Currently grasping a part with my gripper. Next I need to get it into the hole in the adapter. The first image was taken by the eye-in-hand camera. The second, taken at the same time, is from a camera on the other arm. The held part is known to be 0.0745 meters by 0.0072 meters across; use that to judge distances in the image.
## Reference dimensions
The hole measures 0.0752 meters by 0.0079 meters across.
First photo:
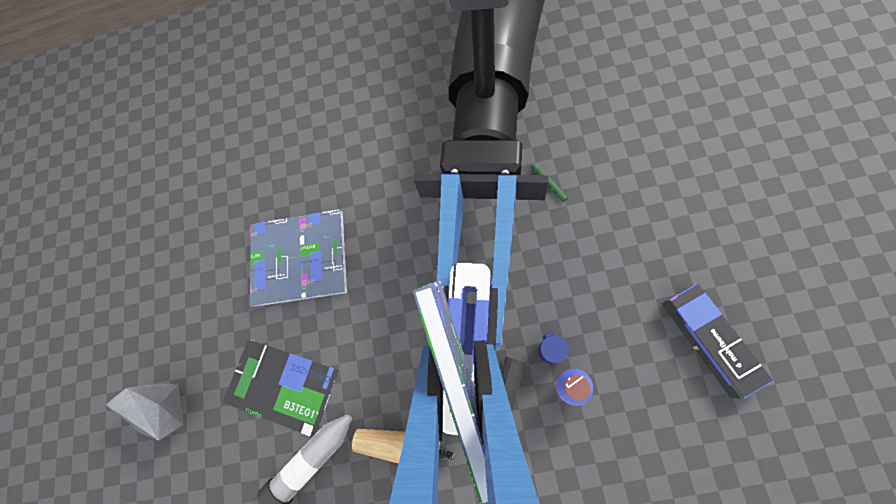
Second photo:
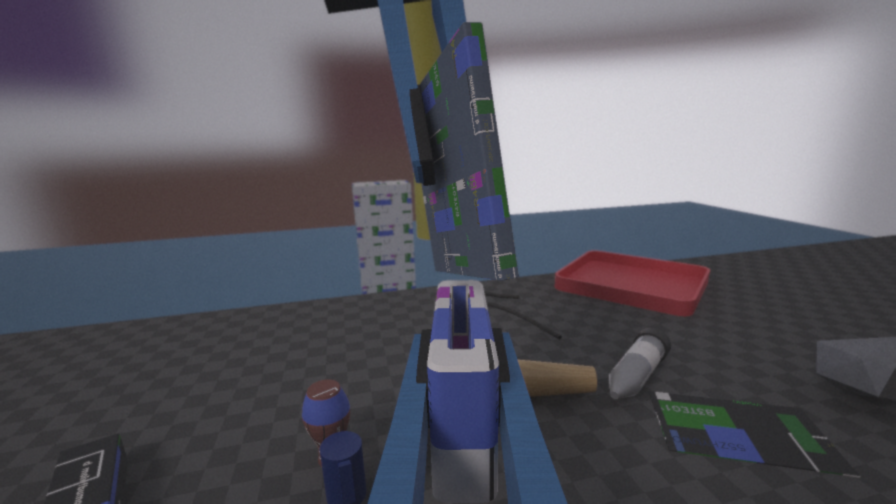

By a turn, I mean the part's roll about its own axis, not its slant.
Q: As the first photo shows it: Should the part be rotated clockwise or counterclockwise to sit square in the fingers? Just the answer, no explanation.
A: clockwise
